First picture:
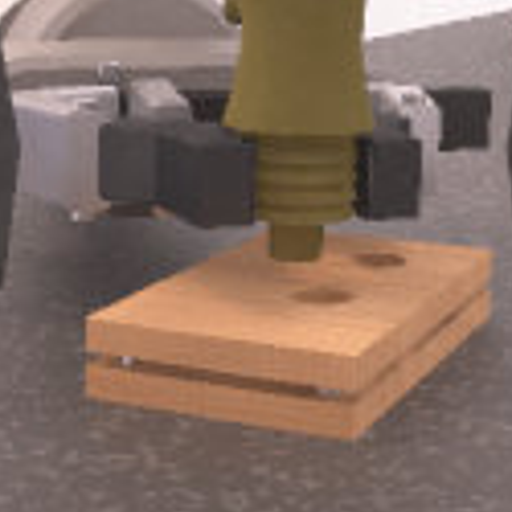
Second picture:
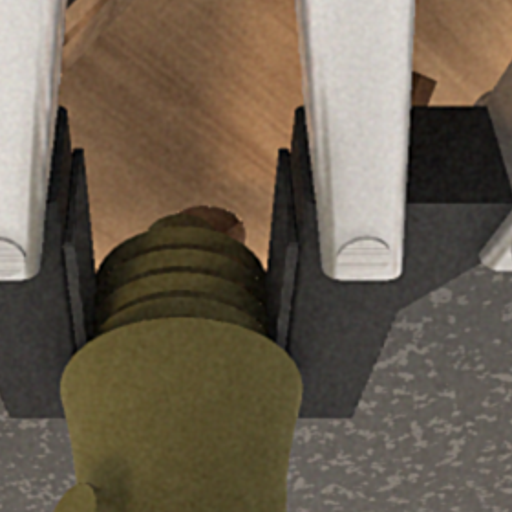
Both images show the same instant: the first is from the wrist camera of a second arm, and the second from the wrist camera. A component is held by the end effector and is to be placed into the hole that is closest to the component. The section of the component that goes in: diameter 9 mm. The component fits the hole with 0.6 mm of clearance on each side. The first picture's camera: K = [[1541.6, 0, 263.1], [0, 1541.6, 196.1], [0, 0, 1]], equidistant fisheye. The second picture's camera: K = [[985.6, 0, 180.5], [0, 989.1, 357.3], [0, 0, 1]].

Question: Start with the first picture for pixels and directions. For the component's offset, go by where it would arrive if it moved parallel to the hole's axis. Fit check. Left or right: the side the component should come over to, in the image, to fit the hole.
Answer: Right
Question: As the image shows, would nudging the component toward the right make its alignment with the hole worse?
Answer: No
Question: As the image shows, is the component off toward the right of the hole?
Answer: No
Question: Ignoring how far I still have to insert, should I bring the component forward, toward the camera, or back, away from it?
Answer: I should bring it forward.
